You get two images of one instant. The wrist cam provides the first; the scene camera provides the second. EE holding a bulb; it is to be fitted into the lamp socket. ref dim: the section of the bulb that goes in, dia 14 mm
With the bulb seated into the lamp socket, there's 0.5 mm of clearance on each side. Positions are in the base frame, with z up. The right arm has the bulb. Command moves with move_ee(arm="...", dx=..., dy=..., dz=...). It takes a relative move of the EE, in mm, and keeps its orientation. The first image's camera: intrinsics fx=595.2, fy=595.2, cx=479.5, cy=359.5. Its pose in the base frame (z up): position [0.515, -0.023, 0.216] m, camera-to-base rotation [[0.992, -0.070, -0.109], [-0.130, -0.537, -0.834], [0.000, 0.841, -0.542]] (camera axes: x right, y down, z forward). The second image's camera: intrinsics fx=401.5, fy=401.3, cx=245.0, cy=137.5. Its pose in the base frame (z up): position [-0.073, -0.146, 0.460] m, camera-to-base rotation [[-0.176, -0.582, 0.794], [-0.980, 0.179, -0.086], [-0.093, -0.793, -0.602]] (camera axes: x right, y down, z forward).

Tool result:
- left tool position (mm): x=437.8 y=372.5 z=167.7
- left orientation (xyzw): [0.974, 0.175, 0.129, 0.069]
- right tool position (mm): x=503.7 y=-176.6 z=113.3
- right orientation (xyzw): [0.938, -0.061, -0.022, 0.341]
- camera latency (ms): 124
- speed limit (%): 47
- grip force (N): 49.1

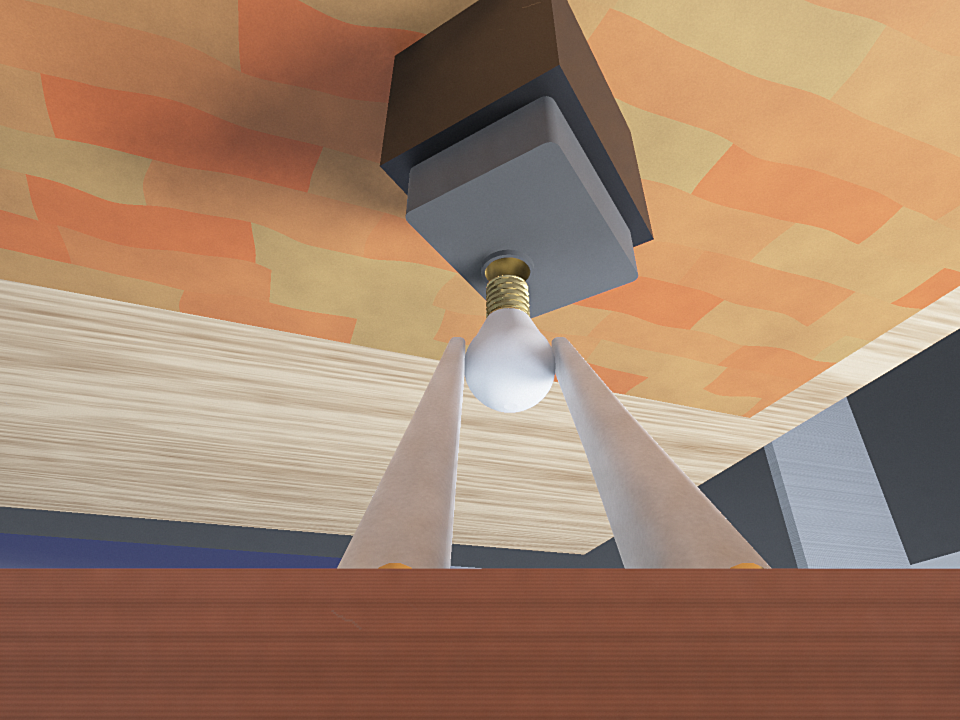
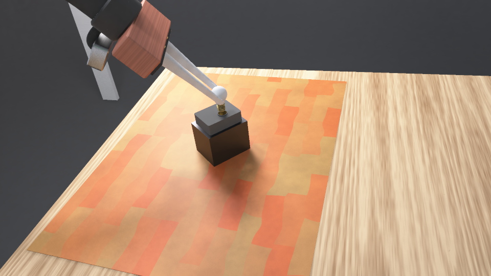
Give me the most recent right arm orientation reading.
[0.938, -0.061, -0.022, 0.341]

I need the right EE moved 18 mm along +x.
move_ee(arm="right", dx=18.0, dy=0.0, dz=0.0)
